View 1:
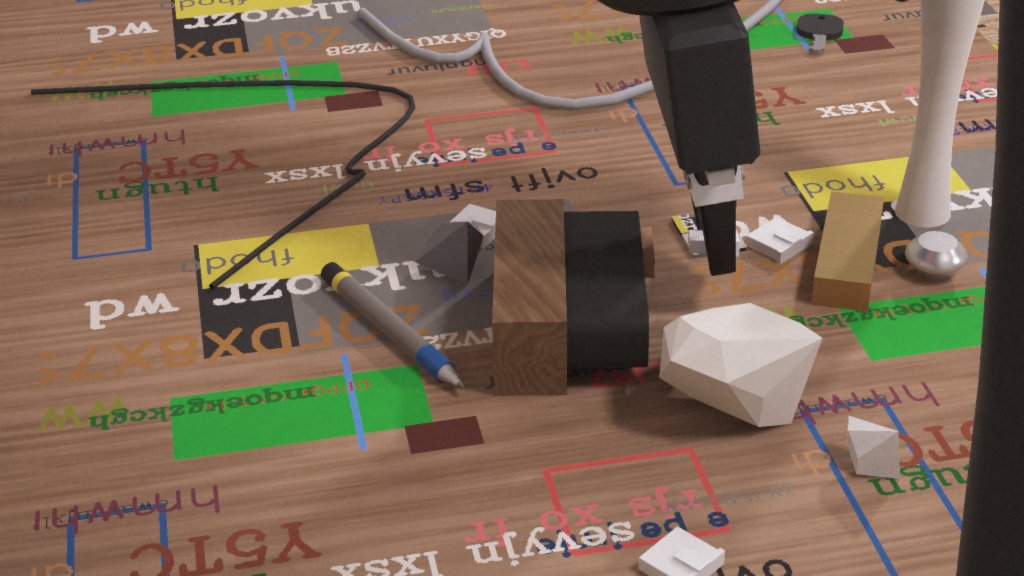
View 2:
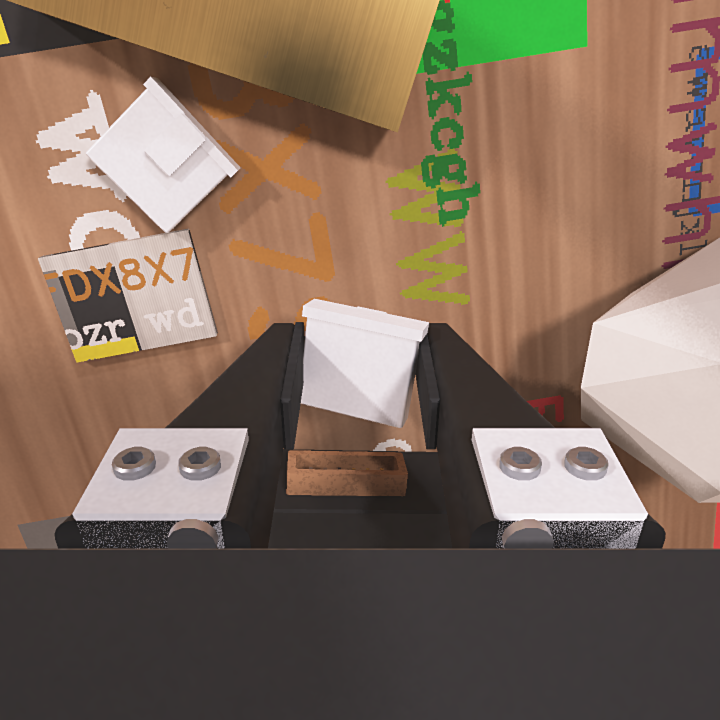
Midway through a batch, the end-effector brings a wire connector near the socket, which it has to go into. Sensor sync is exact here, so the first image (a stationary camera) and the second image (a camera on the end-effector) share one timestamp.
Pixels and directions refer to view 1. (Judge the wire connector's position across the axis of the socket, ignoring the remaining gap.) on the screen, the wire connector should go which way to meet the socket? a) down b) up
a
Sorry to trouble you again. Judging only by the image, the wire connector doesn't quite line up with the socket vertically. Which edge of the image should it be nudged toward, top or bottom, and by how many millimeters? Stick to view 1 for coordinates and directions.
Bottom, 4.1 mm
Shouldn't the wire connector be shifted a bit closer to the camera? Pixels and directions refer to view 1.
No
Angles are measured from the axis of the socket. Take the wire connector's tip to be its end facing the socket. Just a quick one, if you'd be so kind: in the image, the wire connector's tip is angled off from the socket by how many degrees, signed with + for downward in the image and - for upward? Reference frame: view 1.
-2.5°
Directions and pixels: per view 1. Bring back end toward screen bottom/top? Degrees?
Toward screen top, 2.5°
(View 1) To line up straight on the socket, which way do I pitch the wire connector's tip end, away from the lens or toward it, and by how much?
Toward the lens, 2.9°
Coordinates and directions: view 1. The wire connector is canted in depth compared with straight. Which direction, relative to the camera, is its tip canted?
Away from the camera
